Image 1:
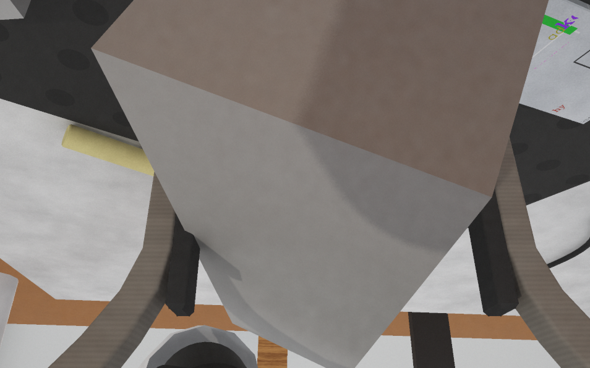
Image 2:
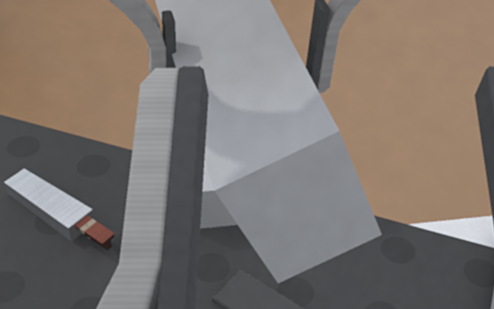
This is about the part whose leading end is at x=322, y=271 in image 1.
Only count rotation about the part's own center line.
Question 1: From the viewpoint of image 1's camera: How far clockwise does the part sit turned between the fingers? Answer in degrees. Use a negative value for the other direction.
24
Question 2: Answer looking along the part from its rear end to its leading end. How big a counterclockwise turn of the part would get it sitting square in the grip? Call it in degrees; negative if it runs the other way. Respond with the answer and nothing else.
24
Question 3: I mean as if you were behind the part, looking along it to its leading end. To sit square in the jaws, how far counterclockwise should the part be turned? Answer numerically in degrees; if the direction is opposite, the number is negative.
24
